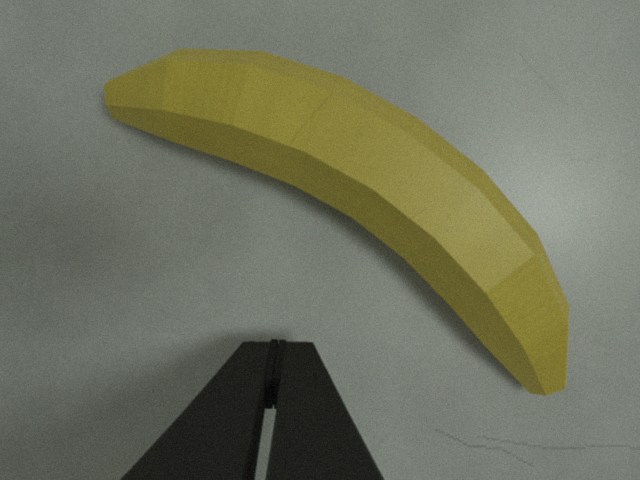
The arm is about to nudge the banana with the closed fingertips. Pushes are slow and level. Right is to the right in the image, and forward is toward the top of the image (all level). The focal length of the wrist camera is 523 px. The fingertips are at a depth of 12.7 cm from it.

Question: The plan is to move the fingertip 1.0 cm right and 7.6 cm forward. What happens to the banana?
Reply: It slides, and turns clockwise by about 30° (seen from above).
